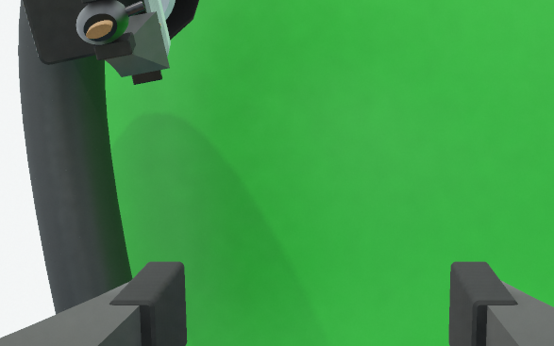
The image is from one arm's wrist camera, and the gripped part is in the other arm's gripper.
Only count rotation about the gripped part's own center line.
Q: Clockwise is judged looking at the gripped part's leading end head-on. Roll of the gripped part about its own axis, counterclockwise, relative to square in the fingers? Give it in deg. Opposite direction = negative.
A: +11
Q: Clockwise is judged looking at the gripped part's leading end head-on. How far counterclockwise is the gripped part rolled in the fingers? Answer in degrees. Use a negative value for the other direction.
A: +11
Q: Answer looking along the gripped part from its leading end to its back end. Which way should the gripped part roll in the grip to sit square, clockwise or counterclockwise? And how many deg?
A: Clockwise, 11 degrees
